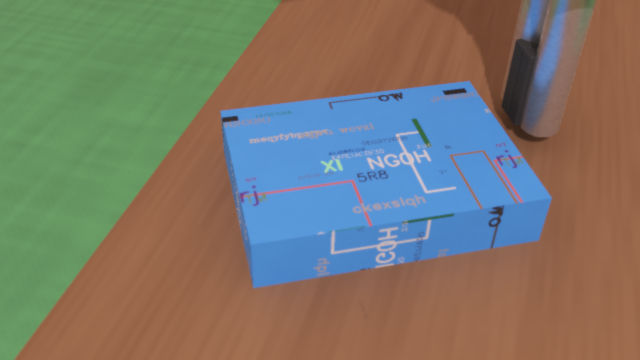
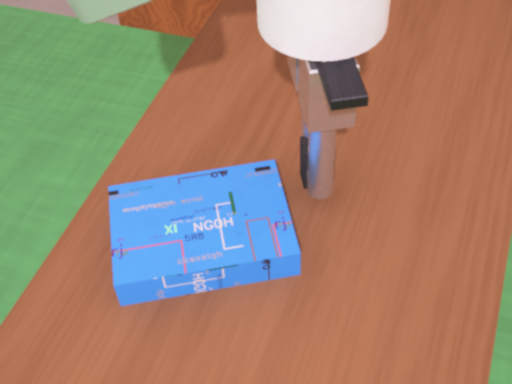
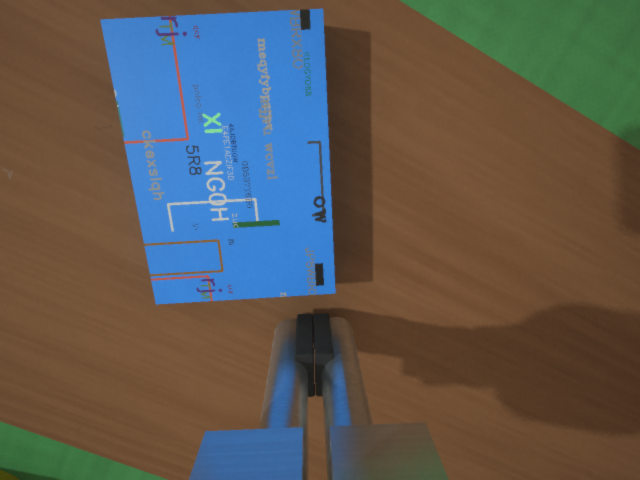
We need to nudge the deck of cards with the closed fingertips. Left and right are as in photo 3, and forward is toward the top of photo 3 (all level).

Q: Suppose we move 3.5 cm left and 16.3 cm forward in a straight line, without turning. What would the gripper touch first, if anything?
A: The deck of cards
